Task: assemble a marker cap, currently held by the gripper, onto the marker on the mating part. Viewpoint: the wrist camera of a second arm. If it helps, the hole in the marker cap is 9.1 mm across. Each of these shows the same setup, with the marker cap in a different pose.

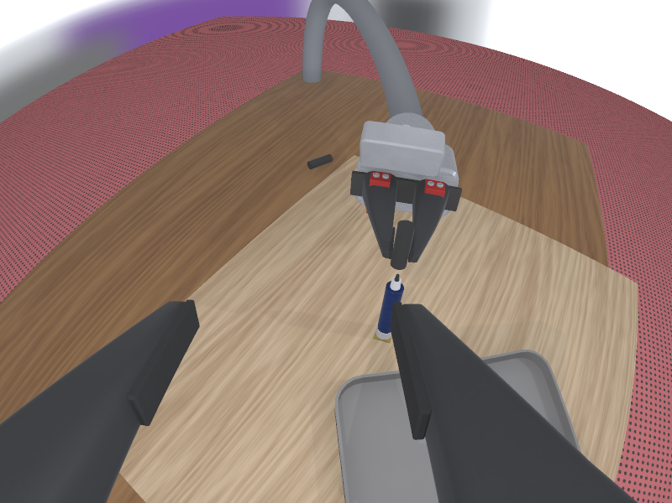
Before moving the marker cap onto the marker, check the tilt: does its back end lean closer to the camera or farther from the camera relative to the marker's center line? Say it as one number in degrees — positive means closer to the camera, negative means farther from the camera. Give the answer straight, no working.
-2
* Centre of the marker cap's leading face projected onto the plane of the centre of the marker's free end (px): (396, 274)

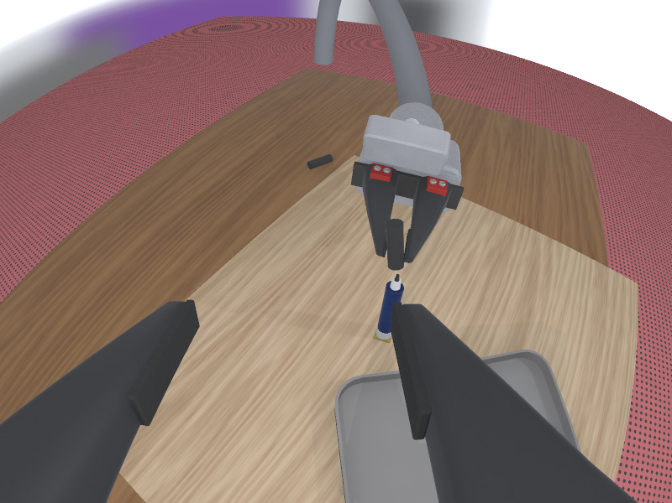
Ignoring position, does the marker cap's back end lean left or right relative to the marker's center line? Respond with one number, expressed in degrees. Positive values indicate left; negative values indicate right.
11
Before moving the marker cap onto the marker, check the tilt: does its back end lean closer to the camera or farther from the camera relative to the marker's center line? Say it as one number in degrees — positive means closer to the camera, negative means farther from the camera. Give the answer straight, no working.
-9
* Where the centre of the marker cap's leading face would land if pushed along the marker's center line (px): (394, 274)

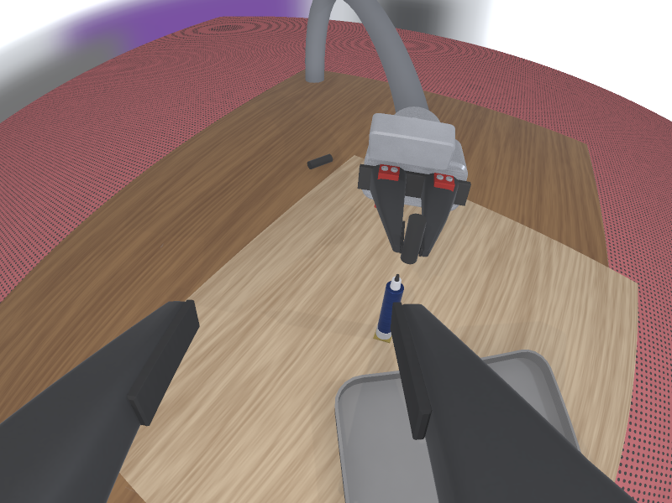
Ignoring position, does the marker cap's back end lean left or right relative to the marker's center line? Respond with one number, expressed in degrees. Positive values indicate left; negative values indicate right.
0
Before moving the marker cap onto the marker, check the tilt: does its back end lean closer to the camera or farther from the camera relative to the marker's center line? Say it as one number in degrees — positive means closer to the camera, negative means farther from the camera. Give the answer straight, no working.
-1
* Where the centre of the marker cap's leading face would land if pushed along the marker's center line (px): (404, 276)

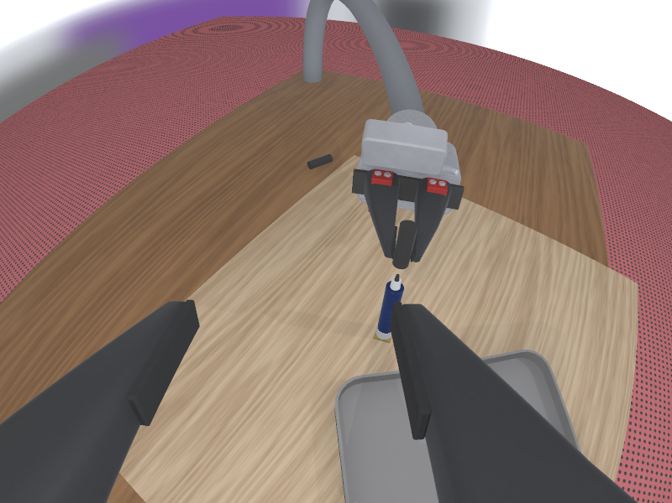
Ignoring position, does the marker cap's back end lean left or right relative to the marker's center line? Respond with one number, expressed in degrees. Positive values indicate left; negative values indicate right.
0
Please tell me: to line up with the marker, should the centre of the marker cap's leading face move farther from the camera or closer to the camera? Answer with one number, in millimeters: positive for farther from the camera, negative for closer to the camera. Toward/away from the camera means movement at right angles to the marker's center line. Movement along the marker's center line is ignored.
0
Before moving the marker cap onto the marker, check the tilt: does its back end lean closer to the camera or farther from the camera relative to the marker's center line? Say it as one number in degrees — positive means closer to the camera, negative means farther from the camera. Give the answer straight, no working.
0
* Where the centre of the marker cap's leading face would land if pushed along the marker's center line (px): (397, 275)

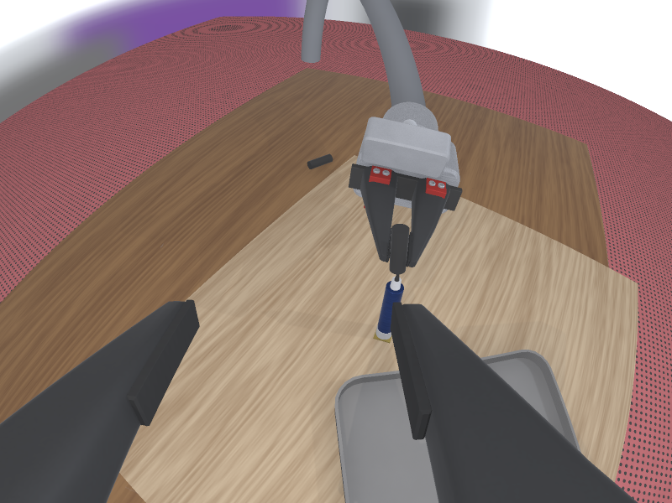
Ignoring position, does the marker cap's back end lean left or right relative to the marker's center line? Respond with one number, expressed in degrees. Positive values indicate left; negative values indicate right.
6
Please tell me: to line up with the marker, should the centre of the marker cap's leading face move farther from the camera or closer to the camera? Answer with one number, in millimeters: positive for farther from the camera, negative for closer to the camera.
3
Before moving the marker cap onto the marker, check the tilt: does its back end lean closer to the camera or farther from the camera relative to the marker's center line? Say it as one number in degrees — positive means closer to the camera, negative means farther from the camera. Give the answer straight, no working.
-4
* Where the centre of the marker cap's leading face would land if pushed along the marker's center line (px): (395, 277)
